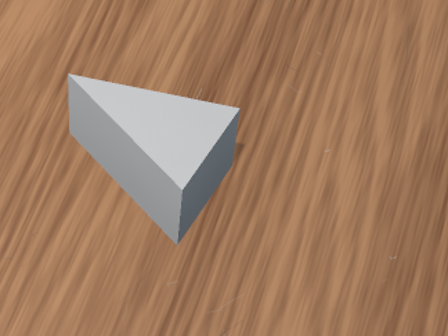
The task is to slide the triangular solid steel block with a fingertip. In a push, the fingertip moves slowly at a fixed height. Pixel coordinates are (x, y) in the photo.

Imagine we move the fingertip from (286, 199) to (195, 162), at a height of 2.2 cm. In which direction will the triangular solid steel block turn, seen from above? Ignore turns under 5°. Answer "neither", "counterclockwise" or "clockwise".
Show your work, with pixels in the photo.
In the photo, it goes mostly left.
The center of mass is at (160, 152). Projected to the push's height, it's at (161, 148).
The push's line passes through the center of mass.
Pushing left, through the center of mass, slides it with almost no turn.
Answer: neither
